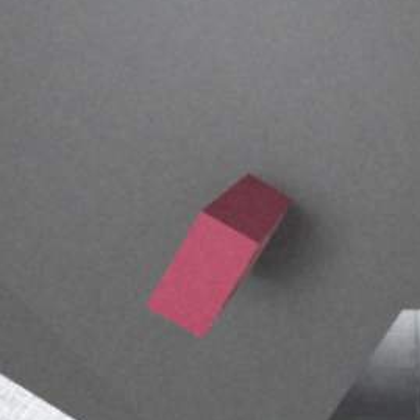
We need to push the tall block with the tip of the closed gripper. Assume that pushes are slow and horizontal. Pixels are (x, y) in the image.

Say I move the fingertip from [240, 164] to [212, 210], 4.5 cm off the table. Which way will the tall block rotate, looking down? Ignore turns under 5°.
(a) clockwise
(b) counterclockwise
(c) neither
b
